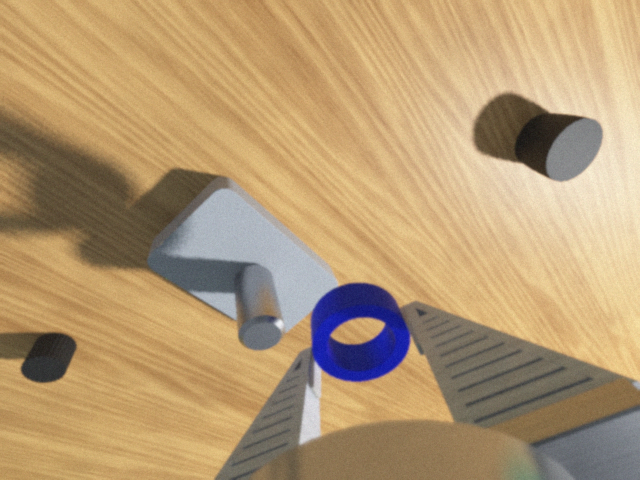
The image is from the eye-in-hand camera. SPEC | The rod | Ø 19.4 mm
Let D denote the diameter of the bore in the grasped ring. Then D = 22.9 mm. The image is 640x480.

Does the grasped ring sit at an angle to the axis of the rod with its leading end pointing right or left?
Right

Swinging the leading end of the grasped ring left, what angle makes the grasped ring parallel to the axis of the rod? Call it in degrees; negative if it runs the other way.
10

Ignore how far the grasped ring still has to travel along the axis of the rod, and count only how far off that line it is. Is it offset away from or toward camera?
Toward

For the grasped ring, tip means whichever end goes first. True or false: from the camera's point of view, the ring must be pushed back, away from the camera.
True

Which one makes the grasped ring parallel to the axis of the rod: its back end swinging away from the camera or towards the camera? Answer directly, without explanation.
Away

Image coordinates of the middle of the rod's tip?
(262, 336)

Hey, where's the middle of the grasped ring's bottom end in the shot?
(355, 320)

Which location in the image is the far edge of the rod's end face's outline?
(267, 349)

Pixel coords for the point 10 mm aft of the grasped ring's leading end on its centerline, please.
(359, 338)

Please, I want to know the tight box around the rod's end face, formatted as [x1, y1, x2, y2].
[243, 322, 281, 350]

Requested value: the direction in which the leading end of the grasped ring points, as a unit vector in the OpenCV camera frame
[-0.06, -0.43, 0.90]

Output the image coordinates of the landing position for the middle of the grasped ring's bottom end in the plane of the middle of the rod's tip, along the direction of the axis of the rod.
(342, 293)
